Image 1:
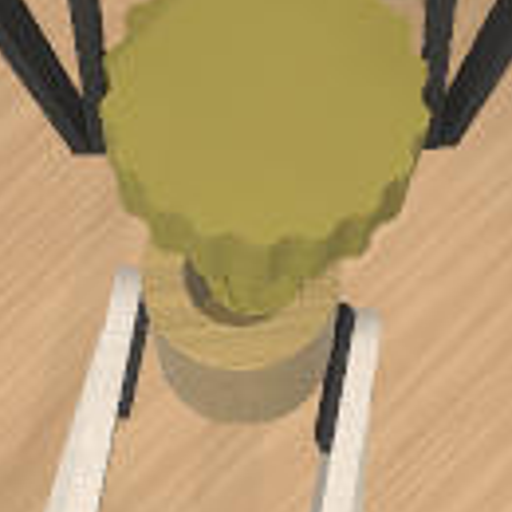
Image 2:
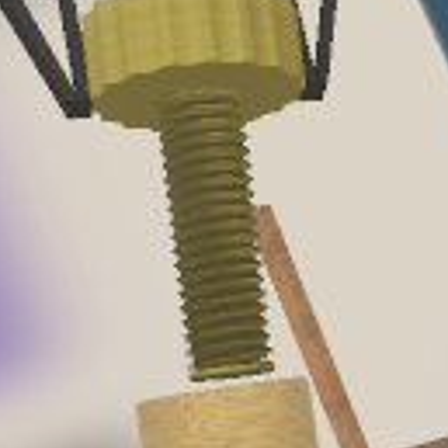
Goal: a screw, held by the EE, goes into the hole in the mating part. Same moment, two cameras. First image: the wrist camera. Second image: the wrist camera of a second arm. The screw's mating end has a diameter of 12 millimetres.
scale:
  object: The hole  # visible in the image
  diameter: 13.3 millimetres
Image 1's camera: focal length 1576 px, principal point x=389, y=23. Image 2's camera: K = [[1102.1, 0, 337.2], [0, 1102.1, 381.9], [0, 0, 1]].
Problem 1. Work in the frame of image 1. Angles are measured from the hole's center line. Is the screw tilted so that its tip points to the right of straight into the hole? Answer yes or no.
no
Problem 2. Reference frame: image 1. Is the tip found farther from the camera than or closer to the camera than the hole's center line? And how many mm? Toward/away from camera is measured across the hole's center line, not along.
0 mm
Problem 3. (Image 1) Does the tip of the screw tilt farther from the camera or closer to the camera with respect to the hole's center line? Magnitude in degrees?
0.5° closer
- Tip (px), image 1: x=255, y=267
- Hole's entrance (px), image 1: x=241, y=269
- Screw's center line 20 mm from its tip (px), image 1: x=259, y=204
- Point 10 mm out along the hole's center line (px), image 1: x=239, y=241
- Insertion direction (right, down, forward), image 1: [-0.06, 0.45, 0.89]
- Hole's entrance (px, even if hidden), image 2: x=222, y=390
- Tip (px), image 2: x=232, y=376
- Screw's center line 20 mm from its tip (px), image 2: x=214, y=227
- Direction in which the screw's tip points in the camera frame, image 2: [0.12, 0.99, -0.05]
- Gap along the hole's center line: 2 mm
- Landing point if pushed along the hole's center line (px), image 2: x=234, y=388
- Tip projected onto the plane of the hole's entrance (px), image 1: x=255, y=272
